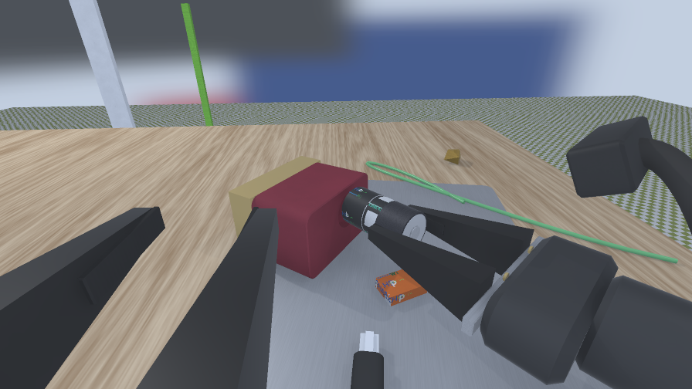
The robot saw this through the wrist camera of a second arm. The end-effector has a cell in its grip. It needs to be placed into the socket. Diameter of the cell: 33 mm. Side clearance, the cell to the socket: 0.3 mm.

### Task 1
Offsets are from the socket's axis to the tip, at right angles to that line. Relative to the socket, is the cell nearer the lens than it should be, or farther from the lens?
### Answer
Nearer
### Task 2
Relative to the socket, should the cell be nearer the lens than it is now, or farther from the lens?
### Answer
Farther
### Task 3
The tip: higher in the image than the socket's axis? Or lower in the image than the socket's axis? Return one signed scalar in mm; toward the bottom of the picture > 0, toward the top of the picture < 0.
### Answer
-5.6
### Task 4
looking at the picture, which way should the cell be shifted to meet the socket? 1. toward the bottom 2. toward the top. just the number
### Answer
1
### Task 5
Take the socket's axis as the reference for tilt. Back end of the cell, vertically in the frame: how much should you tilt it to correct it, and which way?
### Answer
8.0°, up
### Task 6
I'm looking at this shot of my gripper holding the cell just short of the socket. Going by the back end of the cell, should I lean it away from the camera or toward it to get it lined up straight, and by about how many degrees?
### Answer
Away from the camera, 13.9°
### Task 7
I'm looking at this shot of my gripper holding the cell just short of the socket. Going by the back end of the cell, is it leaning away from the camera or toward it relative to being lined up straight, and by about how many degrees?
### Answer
Toward the camera, 13.9°
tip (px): [355, 204]
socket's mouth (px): [348, 209]
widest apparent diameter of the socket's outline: 38 px
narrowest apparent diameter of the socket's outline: 17 px
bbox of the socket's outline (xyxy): [338, 190, 357, 227]
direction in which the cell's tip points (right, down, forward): [-0.68, -0.31, 0.67]
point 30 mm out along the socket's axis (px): [379, 218]
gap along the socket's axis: 8.7 mm
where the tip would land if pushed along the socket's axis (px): [346, 202]
